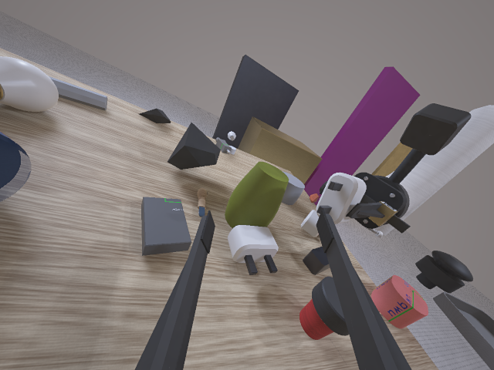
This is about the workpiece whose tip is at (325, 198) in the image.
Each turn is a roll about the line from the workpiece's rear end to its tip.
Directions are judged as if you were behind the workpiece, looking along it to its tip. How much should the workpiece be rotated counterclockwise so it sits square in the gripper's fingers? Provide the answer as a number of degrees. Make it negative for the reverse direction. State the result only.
15

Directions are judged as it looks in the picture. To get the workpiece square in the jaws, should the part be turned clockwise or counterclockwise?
clockwise

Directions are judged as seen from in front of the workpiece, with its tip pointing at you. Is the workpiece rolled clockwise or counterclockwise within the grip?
counterclockwise

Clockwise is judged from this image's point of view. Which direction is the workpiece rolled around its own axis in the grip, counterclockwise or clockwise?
counterclockwise
